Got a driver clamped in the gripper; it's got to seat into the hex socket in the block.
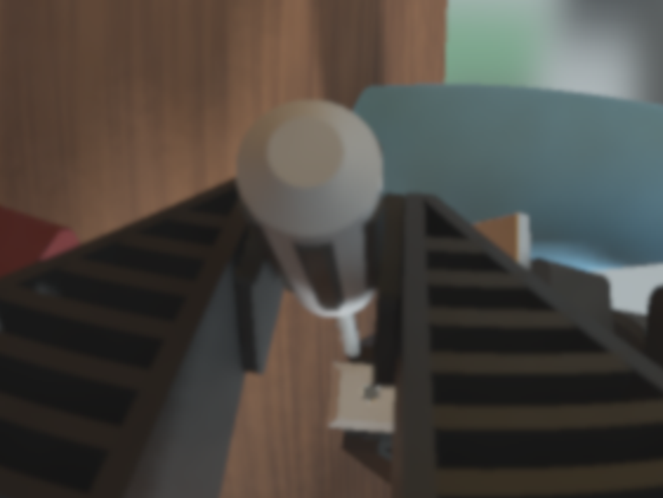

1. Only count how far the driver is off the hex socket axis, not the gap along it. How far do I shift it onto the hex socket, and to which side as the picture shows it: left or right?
4.7 mm to the right
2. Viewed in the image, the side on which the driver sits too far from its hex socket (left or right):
Left
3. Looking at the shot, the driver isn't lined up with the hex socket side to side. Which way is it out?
Left
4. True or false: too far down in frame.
False
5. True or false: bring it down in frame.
True
